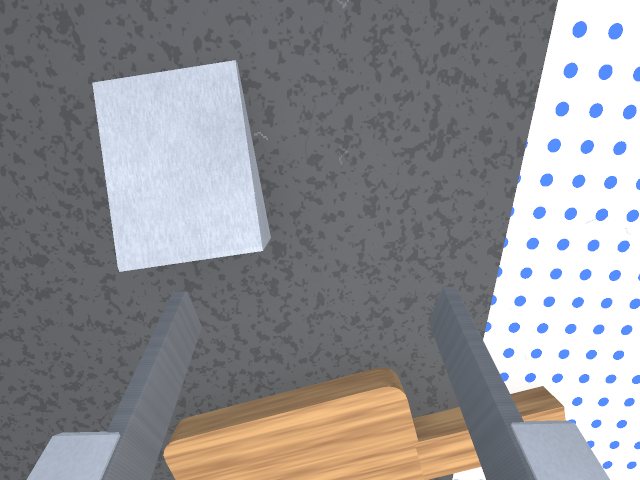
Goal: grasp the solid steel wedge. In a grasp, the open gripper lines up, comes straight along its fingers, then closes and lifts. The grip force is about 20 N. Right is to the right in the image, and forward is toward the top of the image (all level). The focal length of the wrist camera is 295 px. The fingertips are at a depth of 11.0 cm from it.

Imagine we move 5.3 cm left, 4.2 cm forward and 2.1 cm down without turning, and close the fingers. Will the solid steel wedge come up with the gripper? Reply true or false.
true

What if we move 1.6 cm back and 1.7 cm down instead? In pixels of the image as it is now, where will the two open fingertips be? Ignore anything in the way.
[214, 323] and [415, 320]

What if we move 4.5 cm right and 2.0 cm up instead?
[319, 337] and [603, 332]

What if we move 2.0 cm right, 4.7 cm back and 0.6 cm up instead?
[255, 425] and [480, 419]

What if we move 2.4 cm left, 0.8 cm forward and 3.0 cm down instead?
[165, 263] and [358, 261]
